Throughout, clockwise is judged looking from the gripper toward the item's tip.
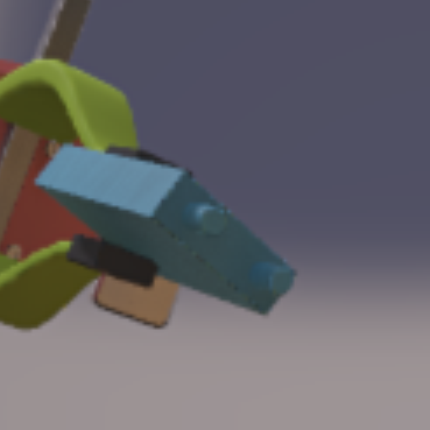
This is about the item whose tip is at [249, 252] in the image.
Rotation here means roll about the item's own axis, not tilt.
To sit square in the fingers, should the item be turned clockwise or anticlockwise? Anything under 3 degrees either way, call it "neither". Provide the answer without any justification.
clockwise
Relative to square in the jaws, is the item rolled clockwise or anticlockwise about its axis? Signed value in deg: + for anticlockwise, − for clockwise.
17
